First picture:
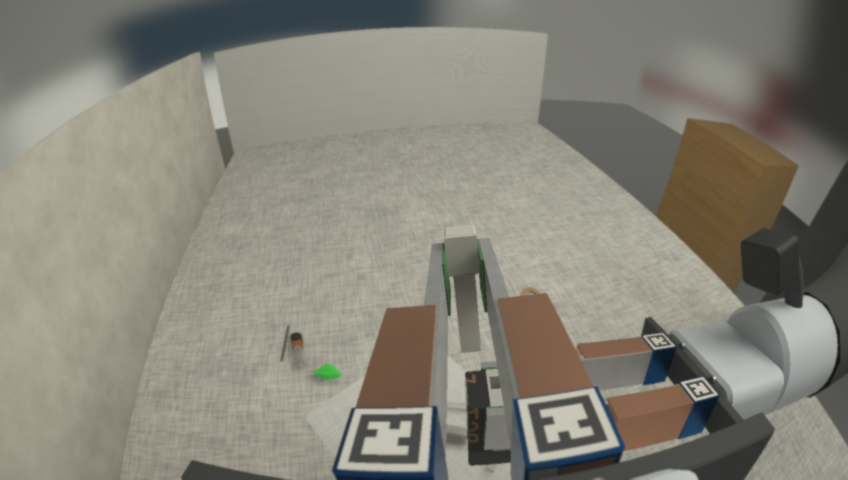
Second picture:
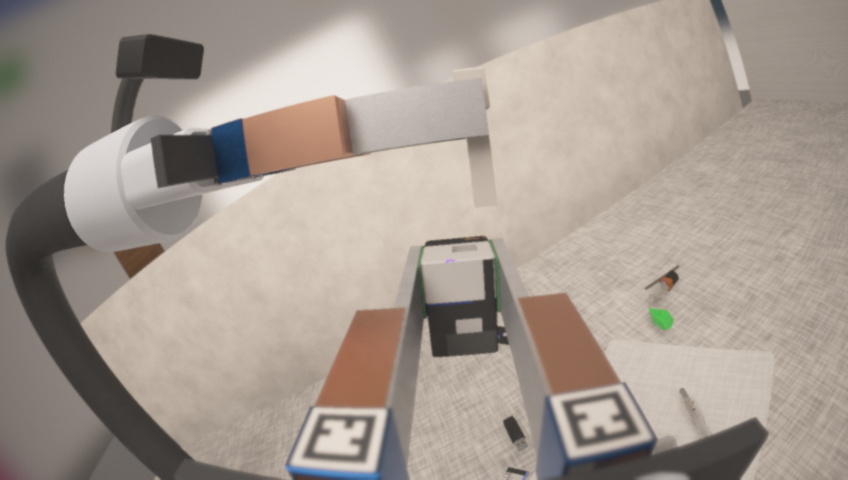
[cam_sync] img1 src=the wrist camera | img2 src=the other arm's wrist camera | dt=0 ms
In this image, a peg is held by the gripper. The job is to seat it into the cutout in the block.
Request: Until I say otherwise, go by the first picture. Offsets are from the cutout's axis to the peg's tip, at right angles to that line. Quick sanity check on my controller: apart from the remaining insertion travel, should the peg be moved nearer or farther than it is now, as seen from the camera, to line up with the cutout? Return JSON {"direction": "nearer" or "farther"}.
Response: {"direction": "nearer"}
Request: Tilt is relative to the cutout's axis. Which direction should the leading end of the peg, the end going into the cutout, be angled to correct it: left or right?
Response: left
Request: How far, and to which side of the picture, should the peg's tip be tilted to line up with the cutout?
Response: 2° to the left
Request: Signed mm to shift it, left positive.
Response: -14.1 mm
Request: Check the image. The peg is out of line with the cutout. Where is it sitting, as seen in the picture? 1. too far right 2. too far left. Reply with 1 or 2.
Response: 2
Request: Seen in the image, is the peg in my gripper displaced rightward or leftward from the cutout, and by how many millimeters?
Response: Leftward, 14.1 mm
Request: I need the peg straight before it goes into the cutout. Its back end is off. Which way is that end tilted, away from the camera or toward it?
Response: Toward the camera.
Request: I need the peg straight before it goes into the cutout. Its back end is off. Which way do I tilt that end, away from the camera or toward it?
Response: Away from the camera.
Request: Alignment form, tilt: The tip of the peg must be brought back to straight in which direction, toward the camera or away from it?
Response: The tip must be brought back 2° toward the camera.
